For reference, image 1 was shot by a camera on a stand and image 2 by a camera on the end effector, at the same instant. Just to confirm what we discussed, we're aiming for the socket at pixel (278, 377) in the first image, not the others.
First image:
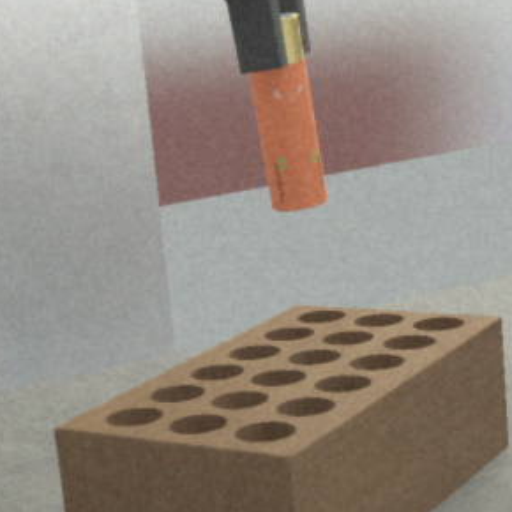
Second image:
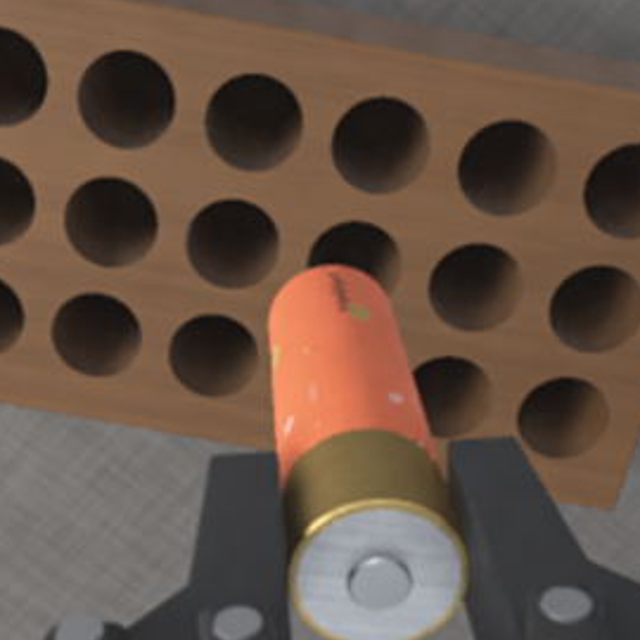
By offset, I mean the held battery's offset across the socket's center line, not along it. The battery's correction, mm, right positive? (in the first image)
-14.1 mm

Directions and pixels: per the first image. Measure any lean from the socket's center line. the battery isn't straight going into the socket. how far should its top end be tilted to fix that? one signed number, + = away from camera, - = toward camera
+2°

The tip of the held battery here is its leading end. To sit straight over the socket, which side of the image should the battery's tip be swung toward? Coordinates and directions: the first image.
Left

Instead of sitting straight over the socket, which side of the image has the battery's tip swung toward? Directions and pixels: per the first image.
Right

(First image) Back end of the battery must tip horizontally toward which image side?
Right

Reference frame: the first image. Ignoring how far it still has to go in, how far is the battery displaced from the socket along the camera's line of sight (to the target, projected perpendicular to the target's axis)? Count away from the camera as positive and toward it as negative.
+1.6 mm
